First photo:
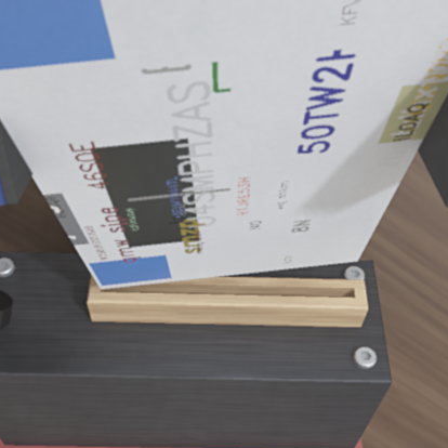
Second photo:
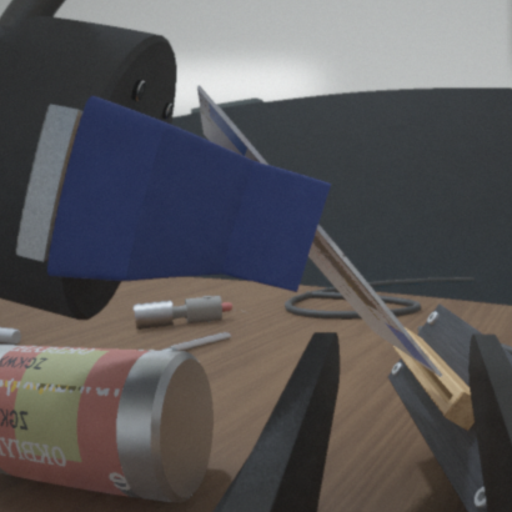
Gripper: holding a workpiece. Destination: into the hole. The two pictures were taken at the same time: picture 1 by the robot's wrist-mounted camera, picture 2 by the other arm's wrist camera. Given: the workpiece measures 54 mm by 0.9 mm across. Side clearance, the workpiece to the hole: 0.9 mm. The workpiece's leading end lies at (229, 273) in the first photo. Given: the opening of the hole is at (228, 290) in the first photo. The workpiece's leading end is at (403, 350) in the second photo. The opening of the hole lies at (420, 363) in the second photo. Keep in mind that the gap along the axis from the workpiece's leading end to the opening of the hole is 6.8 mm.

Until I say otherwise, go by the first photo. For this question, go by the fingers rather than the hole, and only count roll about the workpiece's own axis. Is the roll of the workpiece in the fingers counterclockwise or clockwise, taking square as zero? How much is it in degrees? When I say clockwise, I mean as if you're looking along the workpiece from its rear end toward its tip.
Counterclockwise, 7°
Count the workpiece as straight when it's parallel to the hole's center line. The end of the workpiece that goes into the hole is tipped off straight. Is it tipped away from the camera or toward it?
away
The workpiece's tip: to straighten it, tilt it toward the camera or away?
Toward, by 16°.
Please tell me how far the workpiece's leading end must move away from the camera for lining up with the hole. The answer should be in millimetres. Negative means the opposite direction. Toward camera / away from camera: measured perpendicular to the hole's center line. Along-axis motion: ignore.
0.5
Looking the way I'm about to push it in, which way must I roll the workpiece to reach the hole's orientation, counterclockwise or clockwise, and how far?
Clockwise, 7°.
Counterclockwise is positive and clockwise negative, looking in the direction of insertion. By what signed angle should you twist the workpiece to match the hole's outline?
-7°
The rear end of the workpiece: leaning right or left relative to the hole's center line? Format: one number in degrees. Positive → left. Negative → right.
1
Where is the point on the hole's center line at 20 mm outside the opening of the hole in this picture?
(232, 230)
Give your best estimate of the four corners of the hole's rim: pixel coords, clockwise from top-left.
(101, 282), (354, 288), (355, 297), (100, 292)
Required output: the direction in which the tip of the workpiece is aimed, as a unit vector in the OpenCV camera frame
[0.01, 0.29, 0.96]
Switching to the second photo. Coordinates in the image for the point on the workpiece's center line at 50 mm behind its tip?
(289, 216)
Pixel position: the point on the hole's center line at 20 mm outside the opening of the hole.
(365, 328)
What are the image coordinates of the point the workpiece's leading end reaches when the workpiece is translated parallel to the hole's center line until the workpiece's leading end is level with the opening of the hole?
(421, 362)
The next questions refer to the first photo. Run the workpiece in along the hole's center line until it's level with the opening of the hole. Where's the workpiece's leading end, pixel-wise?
(228, 291)
